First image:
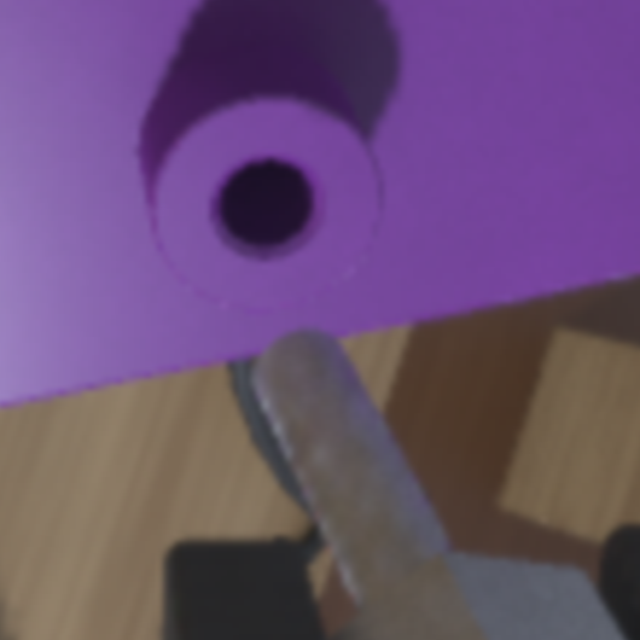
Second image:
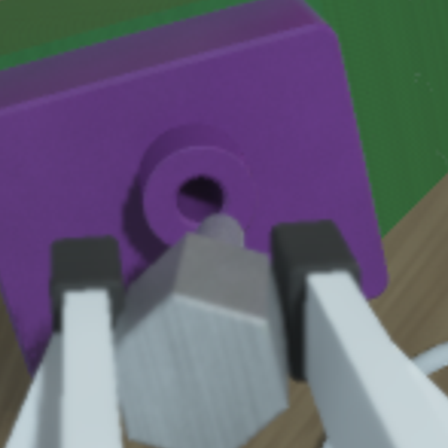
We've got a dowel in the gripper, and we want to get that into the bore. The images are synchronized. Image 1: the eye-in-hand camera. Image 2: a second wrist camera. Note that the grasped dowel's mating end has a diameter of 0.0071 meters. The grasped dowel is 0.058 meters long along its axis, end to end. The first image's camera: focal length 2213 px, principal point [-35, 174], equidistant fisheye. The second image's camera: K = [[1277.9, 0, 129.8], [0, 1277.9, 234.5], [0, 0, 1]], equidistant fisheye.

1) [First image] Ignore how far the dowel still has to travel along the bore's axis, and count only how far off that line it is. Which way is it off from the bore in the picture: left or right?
Left

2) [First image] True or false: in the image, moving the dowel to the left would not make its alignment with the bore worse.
False

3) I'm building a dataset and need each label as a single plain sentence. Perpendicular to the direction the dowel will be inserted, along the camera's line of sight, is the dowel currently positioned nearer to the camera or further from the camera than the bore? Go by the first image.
It is positioned further from the camera.

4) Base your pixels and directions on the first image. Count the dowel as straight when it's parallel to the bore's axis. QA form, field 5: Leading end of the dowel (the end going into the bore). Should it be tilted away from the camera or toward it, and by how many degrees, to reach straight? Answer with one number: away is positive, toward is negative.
9°

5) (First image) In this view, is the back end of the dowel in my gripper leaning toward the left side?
No
